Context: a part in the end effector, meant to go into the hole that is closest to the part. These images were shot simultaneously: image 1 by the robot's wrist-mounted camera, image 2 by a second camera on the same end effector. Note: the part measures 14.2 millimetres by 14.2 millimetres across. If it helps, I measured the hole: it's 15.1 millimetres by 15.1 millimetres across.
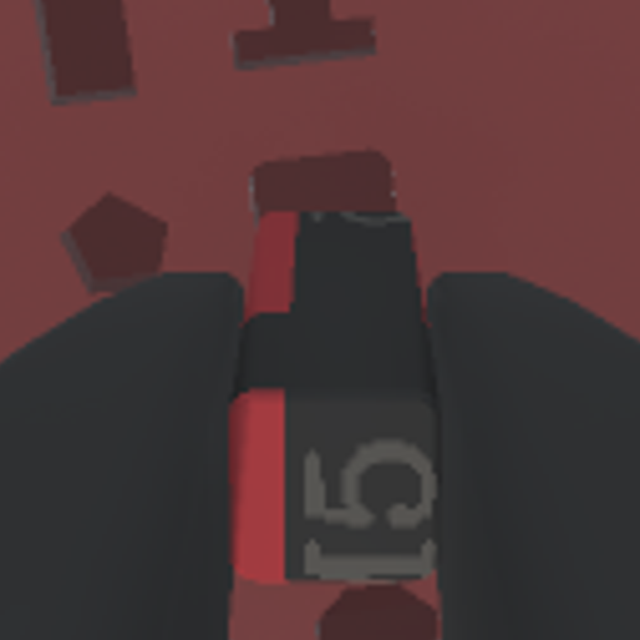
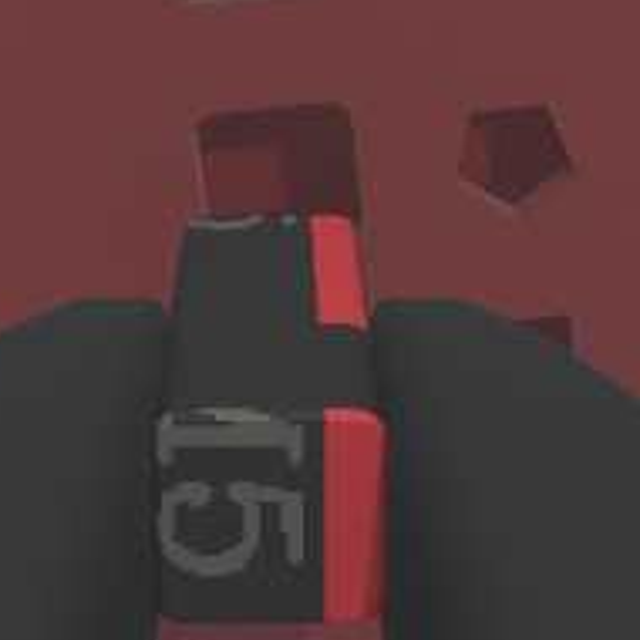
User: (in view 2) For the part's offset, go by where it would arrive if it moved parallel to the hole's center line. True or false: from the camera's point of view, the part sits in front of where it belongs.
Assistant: False
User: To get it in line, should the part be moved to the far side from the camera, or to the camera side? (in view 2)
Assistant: To the camera side, 2.3 mm.
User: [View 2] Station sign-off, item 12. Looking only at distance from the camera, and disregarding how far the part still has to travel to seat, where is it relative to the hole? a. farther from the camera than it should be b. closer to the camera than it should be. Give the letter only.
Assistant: a
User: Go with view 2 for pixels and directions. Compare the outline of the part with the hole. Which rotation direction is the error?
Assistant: Clockwise
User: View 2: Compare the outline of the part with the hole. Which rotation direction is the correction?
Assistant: Counterclockwise
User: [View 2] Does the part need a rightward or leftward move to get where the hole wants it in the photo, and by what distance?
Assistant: Rightward, 0.6 mm
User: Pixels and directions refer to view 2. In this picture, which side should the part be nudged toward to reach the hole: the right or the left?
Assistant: It should be nudged toward the right.
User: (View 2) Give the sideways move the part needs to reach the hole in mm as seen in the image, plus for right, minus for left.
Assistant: +0.6 mm
